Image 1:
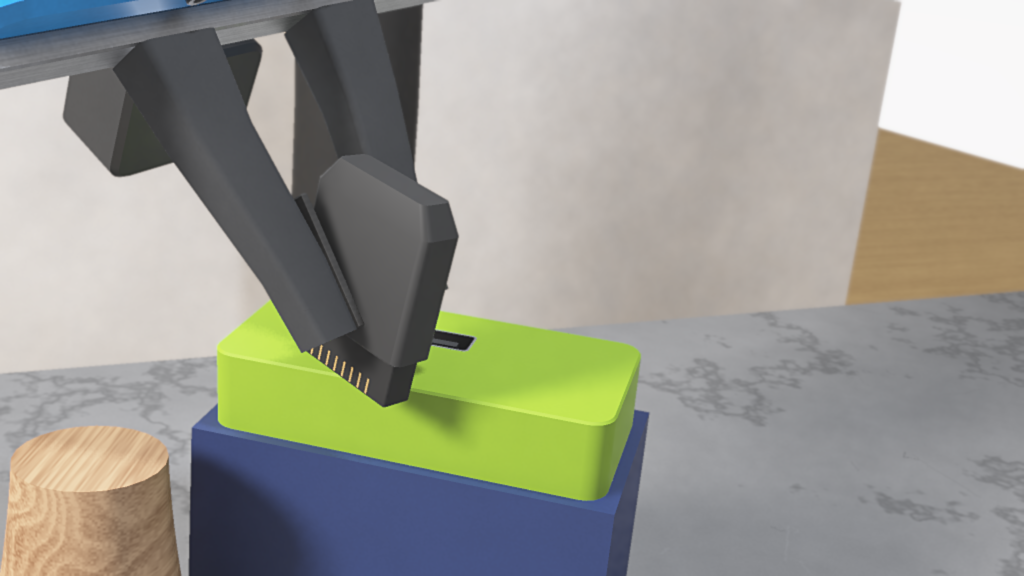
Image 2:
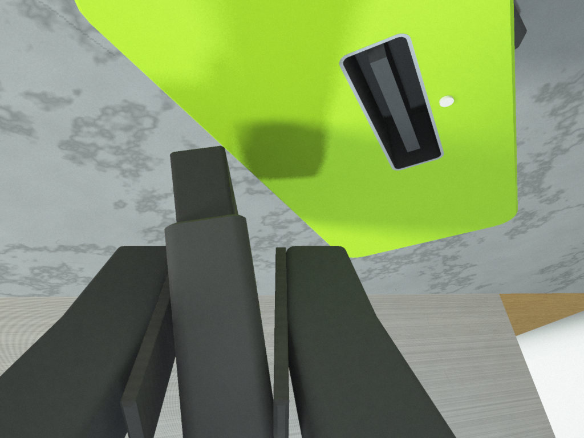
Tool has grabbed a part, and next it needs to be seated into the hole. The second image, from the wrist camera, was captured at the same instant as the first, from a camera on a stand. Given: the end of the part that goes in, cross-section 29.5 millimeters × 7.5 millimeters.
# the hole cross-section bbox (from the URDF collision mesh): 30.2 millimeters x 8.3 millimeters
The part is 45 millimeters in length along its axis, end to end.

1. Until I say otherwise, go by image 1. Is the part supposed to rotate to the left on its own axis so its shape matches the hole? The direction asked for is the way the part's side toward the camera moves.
no
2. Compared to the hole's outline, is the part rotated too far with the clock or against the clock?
with
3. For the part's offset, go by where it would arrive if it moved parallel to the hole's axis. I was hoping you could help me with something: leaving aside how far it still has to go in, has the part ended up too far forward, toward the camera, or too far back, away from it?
forward
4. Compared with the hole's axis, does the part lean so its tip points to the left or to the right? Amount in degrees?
10° left
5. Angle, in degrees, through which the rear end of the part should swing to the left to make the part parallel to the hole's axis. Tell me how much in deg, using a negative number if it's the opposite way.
+10
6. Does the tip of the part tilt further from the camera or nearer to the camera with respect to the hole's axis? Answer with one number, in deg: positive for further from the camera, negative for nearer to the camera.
+2
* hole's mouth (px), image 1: [410, 333]
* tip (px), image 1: [350, 371]
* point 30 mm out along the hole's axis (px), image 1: [416, 215]
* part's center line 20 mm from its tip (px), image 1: [369, 289]
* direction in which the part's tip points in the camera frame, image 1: [-0.25, 0.89, 0.39]
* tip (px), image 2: [210, 188]
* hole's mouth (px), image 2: [399, 115]
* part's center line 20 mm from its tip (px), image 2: [225, 308]
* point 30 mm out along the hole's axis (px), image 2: [444, 310]
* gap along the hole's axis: 4 mm
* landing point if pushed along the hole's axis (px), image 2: [210, 168]
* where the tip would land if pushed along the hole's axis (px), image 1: [349, 388]
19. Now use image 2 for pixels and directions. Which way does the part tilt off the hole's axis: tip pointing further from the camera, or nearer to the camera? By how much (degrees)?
9° nearer
